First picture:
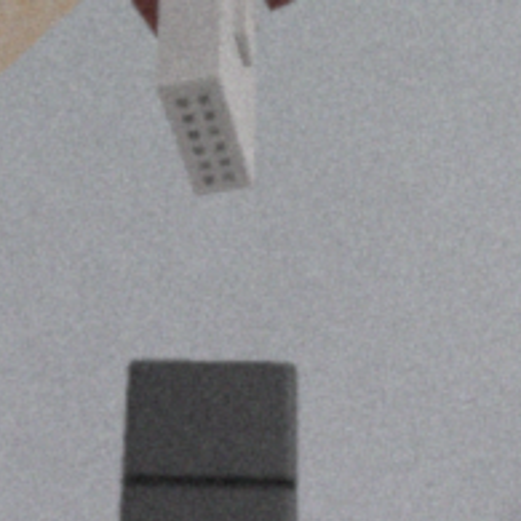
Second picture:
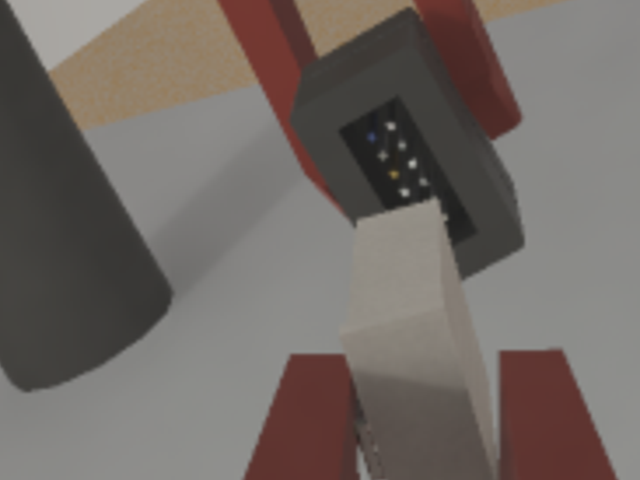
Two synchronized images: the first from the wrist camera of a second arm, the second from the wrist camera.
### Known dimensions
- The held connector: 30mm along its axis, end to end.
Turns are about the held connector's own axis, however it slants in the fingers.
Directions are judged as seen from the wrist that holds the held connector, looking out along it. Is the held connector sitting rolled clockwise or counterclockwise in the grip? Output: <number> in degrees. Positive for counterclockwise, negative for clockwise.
15
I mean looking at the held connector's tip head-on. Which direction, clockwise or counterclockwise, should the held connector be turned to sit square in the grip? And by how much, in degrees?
counterclockwise, 15 deg
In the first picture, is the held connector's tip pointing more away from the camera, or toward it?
toward
